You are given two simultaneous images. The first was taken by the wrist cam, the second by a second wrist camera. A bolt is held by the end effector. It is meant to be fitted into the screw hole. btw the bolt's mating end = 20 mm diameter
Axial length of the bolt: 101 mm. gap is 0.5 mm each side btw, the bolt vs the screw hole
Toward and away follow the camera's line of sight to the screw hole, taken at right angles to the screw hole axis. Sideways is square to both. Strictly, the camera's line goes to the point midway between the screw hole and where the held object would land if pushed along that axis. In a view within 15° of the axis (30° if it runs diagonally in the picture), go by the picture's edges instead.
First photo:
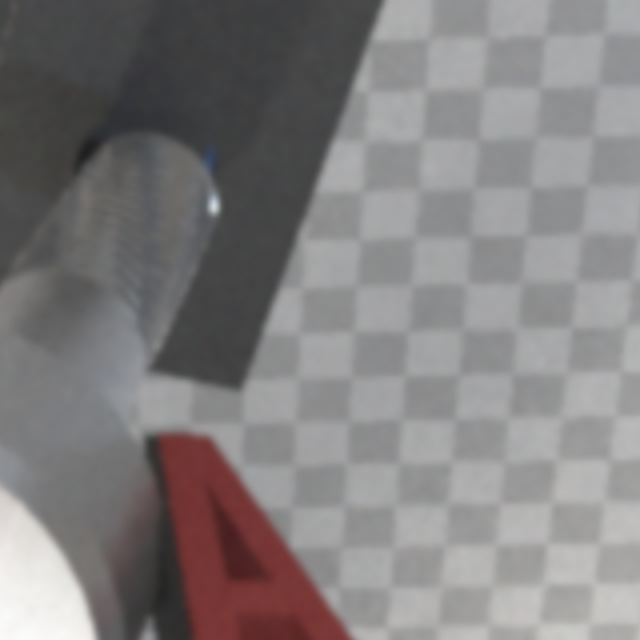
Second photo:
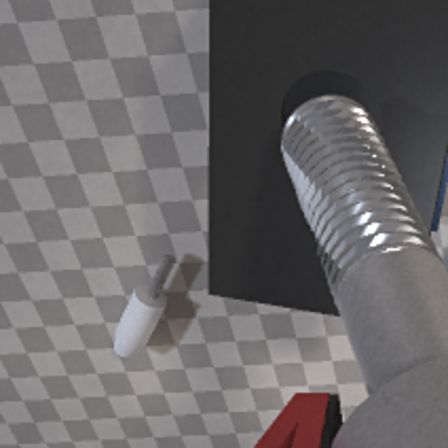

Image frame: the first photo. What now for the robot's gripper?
Tilt the bolt's back end 16° right and 13° away from the camera, pivoting on its tip. Then push it straight in.
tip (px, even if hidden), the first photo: (149, 195)
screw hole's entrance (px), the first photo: (145, 172)
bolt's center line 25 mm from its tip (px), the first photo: (109, 266)
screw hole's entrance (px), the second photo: (331, 121)
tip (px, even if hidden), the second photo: (328, 138)
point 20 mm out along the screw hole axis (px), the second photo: (319, 164)
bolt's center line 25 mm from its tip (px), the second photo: (358, 210)
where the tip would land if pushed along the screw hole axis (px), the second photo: (332, 124)
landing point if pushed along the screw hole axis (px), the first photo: (144, 170)
